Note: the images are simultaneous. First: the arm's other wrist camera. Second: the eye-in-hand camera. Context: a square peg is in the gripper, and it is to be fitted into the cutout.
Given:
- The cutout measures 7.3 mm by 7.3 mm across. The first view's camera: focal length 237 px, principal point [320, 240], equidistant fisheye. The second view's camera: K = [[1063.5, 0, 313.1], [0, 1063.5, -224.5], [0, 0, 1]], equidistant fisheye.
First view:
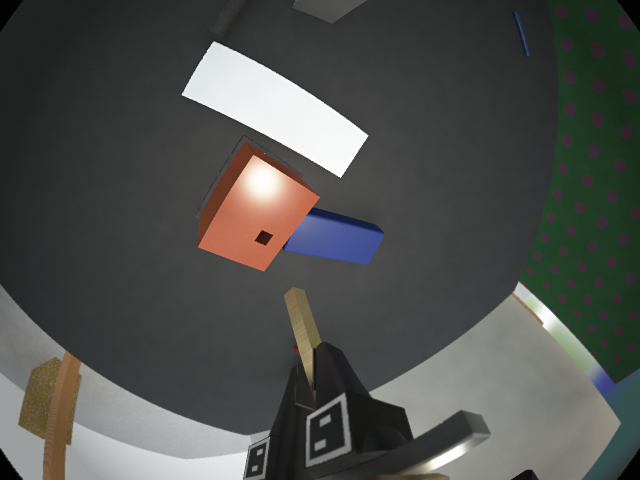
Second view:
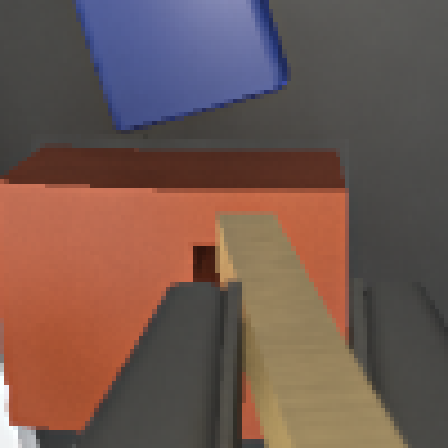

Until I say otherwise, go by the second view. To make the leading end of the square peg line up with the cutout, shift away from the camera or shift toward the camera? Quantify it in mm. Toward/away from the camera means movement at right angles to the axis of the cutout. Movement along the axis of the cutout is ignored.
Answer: away, 14.1 mm
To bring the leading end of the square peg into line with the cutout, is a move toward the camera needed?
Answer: no
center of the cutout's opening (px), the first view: [264, 238]
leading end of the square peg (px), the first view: [294, 292]
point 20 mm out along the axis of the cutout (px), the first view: [273, 261]
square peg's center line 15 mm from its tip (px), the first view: [302, 319]
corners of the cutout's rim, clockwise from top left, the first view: [262, 230], [273, 235], [265, 245], [254, 241]
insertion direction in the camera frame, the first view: [-0.39, -0.55, 0.74]
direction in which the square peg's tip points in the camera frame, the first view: [-0.29, -0.66, 0.69]
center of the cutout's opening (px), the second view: [216, 269]
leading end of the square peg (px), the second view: [245, 240]
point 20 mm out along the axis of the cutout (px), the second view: [205, 311]
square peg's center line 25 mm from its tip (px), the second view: [270, 304]
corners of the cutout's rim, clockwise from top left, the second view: [191, 246], [240, 247], [241, 292], [192, 291]
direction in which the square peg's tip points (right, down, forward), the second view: [-0.16, 0.16, 0.97]
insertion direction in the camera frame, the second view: [-0.01, 0.17, 0.99]
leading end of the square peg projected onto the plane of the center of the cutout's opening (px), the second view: [255, 187]
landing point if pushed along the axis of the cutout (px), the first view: [277, 254]
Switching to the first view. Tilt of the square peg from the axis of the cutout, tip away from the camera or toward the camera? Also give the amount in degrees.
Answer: toward, 5 degrees
